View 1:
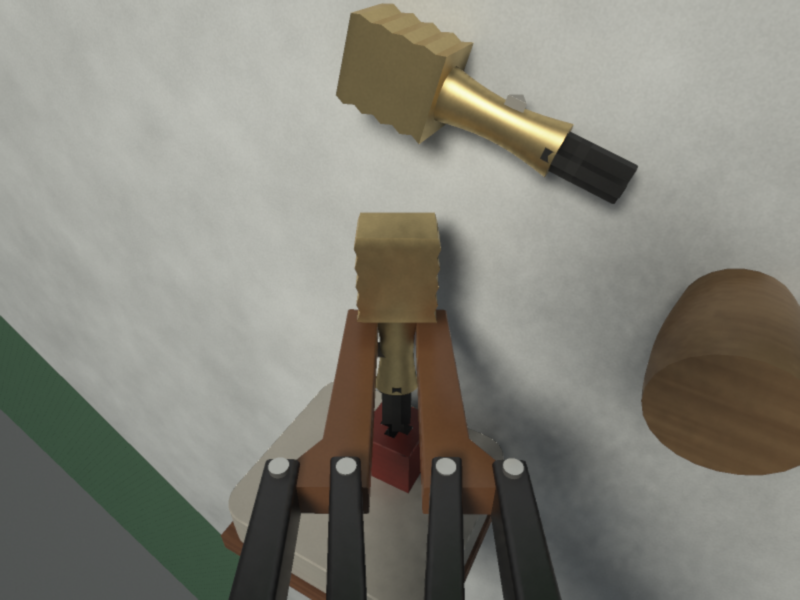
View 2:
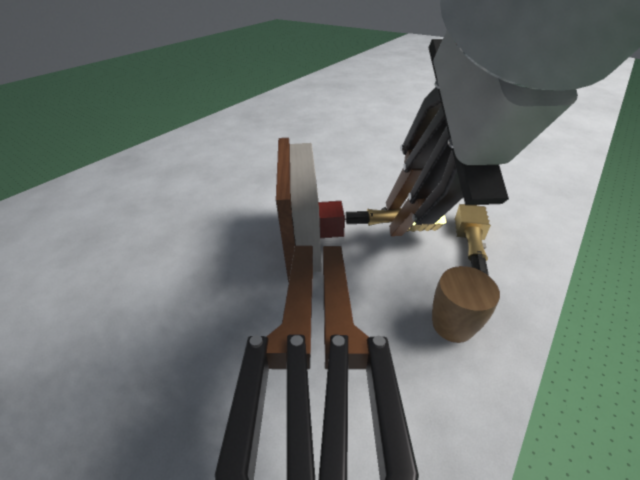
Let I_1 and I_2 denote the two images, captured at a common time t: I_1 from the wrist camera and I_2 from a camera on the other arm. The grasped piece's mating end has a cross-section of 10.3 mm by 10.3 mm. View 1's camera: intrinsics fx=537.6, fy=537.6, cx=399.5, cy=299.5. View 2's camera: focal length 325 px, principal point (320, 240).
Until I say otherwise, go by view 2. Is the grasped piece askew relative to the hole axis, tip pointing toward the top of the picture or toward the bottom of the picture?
Up
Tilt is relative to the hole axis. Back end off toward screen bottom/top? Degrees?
Toward screen bottom, 2°
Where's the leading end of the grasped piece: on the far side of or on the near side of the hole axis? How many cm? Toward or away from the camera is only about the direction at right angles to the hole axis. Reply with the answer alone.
Near side, 0.01 cm
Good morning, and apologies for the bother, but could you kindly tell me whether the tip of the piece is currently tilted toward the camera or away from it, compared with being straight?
Toward
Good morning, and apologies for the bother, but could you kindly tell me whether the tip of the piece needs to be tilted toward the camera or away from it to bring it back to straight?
Away
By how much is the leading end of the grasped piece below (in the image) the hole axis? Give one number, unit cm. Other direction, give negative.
-0.01
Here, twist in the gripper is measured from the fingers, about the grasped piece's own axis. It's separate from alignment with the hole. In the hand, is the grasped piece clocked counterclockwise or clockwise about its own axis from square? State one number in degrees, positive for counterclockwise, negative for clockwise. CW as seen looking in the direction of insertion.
0
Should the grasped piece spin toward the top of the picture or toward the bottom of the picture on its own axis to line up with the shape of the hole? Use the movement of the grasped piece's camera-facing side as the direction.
Up
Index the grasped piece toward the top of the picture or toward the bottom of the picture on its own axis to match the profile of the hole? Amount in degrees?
Up, 28°
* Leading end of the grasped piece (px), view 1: (396, 421)
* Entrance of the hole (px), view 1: (396, 425)
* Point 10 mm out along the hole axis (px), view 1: (396, 406)
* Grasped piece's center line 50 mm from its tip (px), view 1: (397, 310)
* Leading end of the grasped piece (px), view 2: (346, 218)
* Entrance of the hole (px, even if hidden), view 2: (343, 218)
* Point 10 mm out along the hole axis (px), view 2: (355, 217)
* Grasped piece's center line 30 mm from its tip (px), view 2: (381, 216)
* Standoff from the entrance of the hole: 0.24 cm
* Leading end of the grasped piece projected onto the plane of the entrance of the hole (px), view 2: (343, 218)
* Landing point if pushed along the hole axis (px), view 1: (396, 425)
